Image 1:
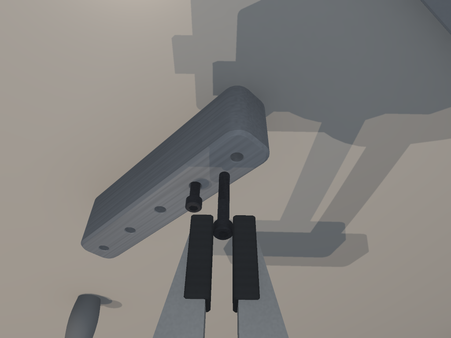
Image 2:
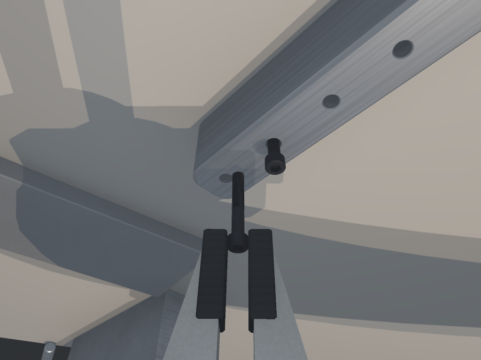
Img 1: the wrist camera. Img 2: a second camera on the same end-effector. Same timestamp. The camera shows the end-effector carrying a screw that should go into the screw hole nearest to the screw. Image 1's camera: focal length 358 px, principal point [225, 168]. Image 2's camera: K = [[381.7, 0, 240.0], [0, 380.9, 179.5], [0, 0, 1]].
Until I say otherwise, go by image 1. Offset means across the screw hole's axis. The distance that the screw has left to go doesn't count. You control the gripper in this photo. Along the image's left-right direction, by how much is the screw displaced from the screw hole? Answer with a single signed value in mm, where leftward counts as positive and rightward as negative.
+4.5 mm

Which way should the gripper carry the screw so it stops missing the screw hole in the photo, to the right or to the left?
It should carry it to the right.

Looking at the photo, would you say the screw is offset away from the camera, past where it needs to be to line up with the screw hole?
Yes

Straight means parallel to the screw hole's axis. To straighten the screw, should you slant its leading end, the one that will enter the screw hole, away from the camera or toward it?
toward

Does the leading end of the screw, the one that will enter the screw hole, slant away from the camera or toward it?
away

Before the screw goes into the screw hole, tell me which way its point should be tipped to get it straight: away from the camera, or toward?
Toward
